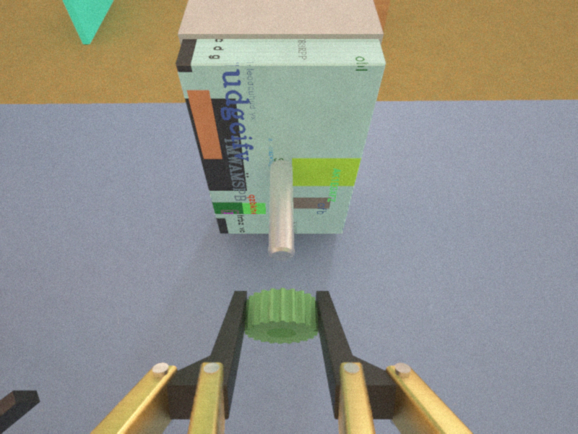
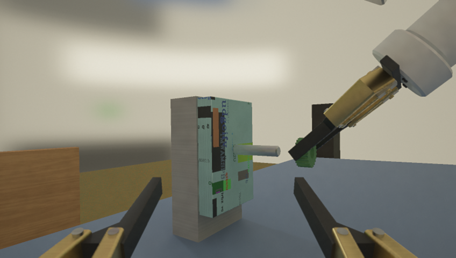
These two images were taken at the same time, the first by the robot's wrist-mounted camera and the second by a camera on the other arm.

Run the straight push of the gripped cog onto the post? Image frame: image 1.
Yes. It's lined up and straight, so push it straight on.
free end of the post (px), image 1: [281, 256]
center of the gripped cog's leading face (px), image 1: [281, 302]
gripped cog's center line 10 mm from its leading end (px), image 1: [281, 324]
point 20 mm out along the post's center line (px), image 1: [281, 294]
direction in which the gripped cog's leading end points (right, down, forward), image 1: [0.01, -0.82, 0.57]
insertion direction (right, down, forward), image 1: [0.00, -0.82, 0.57]
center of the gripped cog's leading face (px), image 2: [299, 152]
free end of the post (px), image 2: [278, 151]
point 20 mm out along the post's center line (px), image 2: [295, 152]
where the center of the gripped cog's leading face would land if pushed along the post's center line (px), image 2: [278, 151]
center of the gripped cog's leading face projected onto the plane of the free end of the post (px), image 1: [281, 256]
